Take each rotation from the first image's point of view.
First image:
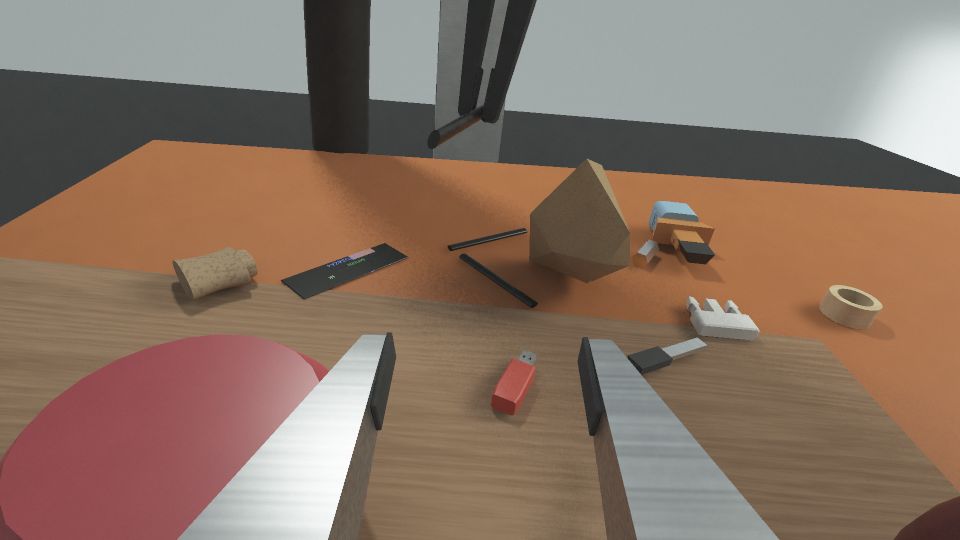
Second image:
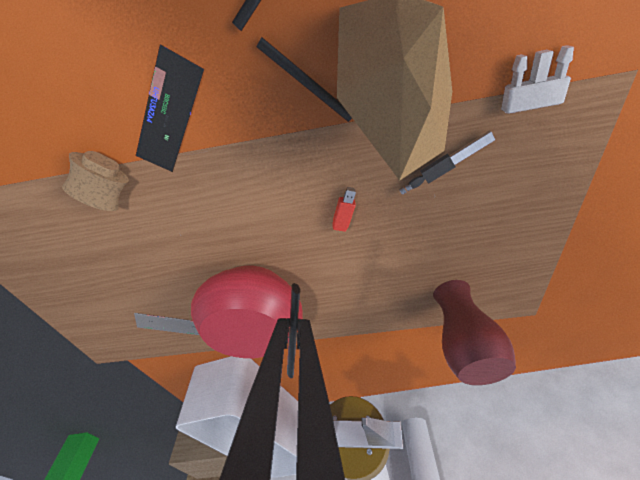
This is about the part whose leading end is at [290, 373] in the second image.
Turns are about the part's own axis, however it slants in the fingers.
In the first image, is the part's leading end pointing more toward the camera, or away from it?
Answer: toward
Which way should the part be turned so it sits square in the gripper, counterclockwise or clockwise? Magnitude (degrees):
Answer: 20 deg counterclockwise
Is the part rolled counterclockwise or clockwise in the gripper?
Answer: clockwise
